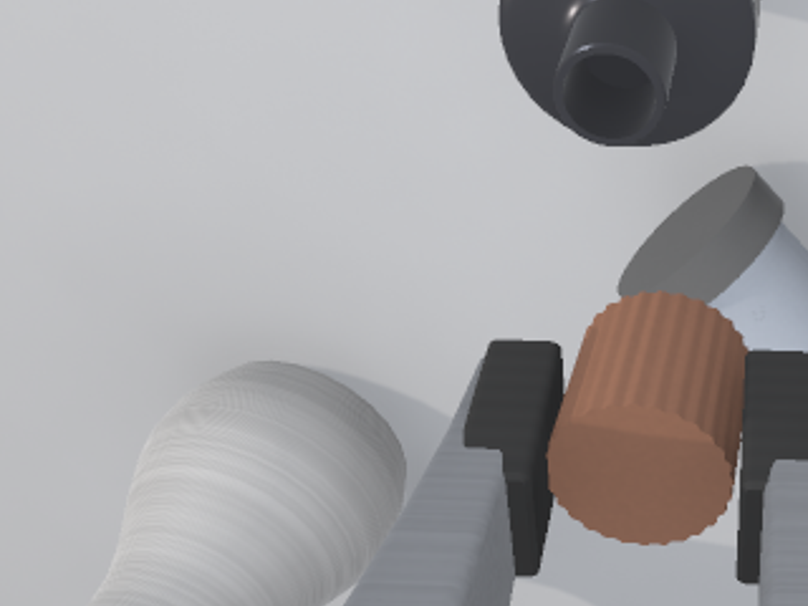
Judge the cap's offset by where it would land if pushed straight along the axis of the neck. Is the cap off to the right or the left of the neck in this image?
The right

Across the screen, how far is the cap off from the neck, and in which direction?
10.2 mm to the right

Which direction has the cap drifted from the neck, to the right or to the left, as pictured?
It has drifted to the right.

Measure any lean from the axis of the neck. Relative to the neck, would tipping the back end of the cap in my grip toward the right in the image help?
Yes

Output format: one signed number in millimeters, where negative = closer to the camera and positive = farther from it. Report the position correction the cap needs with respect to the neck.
-26.0
